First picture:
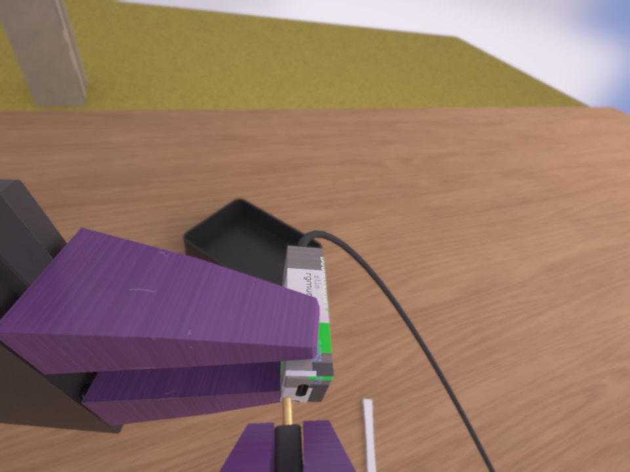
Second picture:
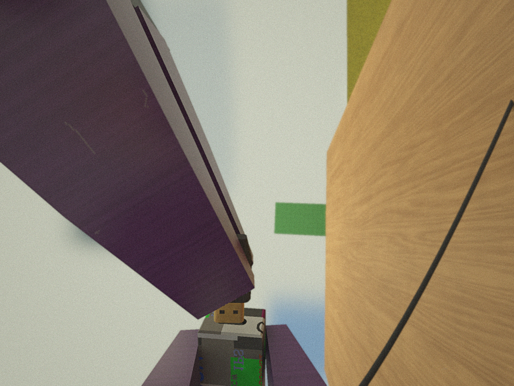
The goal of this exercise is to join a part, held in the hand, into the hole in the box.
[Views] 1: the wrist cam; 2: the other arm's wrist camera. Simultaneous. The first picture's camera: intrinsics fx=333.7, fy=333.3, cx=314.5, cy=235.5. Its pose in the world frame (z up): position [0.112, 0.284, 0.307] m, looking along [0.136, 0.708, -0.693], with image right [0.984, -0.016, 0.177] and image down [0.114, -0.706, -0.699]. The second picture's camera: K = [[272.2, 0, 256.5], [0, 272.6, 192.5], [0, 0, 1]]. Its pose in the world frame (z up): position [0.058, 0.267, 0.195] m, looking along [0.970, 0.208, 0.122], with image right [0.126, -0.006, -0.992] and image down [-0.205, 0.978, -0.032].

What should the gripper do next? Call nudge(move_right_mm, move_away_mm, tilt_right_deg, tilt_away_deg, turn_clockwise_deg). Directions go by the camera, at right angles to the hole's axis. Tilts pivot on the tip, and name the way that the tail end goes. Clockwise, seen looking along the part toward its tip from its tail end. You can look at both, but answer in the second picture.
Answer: nudge(0.8, 4.0, -2, -3, 8)
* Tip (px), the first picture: (287,401)
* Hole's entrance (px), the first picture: (302,390)
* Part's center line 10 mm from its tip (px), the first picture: (288,443)
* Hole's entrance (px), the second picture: (231,320)
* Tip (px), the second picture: (228,320)
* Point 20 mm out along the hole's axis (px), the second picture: (230,256)
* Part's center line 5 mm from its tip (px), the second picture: (229,303)
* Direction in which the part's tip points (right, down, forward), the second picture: [-0.03, 0.99, 0.13]
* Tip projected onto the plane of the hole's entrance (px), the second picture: (229,330)
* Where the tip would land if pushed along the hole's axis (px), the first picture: (287,390)
